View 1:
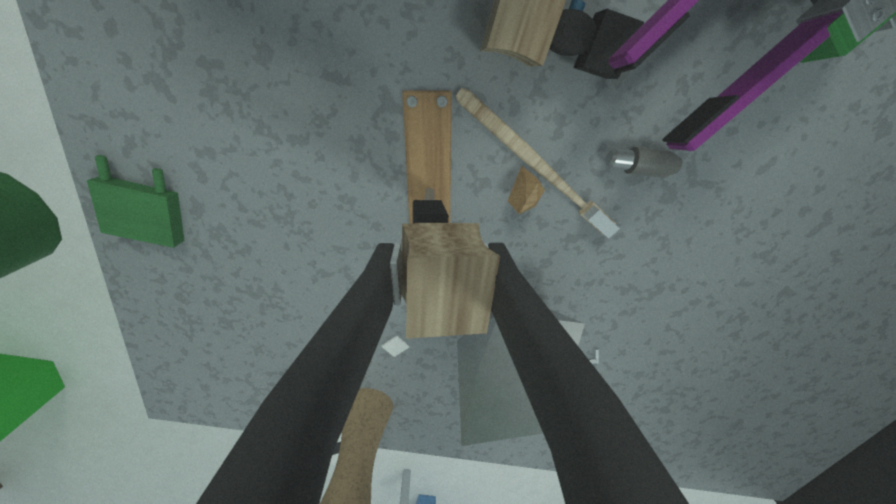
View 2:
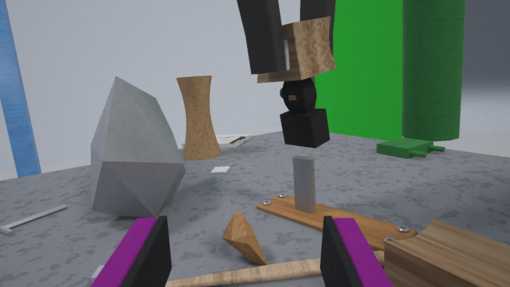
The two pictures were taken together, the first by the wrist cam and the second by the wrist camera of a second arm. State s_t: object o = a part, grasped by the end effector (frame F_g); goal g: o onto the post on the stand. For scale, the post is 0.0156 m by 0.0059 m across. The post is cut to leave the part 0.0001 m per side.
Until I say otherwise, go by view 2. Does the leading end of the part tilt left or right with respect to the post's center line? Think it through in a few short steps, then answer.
Leading end at x=307, y=142
50 mm back along its center line: x=293, y=61
If it were straight, that would be at x=303, y=59
The difference has a component of 9.8 px left
At about 1.73 px/mm, that's 9.8 / 1.73 = 5.7 mm
Its back end leans asin(5.7 / 50) = 7° that way, so its leading end points right
Answer: right

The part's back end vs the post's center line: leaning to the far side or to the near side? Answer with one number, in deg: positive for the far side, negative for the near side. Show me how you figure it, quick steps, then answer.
If it were straight, the part would be seen about 78° from end-on
It's seen about 71° from end-on
Its back end leans 78 - 71 = 7° to the near side, so its leading end points to the far side
Answer: -7

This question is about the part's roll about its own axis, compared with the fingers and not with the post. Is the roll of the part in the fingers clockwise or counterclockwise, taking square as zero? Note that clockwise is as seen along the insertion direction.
clockwise

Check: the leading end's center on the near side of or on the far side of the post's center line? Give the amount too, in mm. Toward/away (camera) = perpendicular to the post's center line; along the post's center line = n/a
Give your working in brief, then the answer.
View 2: leading end at x=307, y=142, post at x=303, y=157
View 1: leading end at x=426, y=221, post at x=428, y=219
Let g be the gap along the axis, d the offset away from view 2's camera, and s the offset to the right in view 2
s ≈ 2.8 mm
In view 2 it looks 9.6 mm out along the axis: 0.97 g + 0.25 d = 9.6
In view 1 it looks -0.8 mm across the axis (right is positive): -0.73 d - 0.68 s = -0.8
Solving: g = 10.3 mm, d = -1.5 mm
Answer: 1.5 mm to the near side

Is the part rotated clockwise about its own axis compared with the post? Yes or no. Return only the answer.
yes

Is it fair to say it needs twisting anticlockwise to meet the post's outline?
Yes

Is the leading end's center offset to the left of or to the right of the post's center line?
right
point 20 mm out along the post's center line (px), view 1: x=426, y=234
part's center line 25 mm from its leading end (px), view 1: x=433, y=243
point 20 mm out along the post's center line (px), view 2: x=301, y=126
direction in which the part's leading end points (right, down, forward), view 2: [0.20, 0.94, 0.29]
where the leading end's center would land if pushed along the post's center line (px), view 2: x=307, y=158
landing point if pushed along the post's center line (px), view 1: x=427, y=214
